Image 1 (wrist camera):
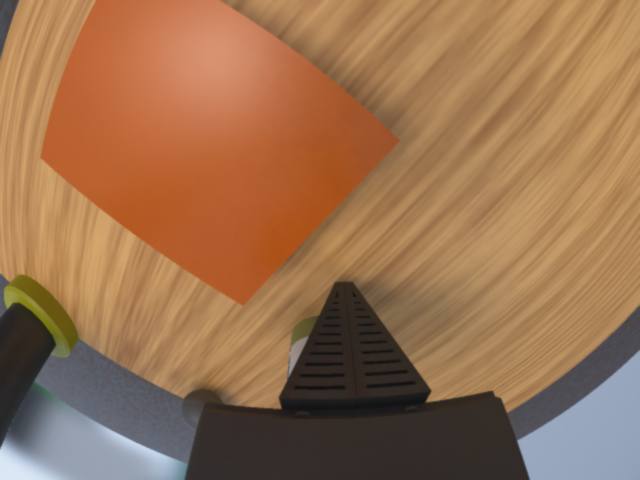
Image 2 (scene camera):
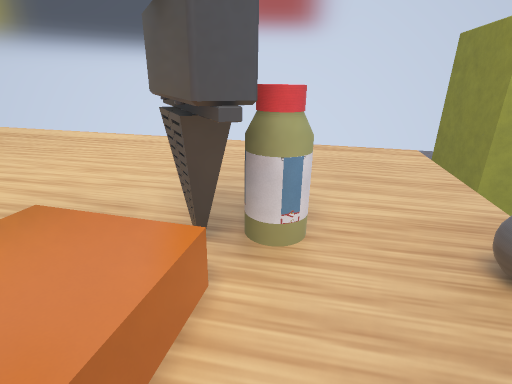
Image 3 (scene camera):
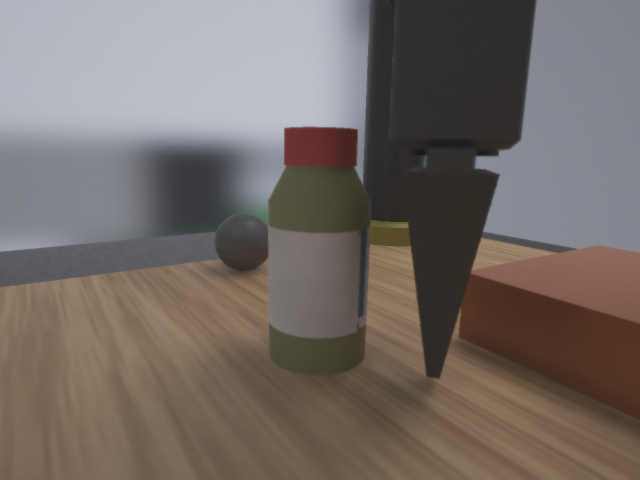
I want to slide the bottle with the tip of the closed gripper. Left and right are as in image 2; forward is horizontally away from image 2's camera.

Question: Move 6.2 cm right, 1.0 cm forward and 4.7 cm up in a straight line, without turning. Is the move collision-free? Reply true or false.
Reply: false
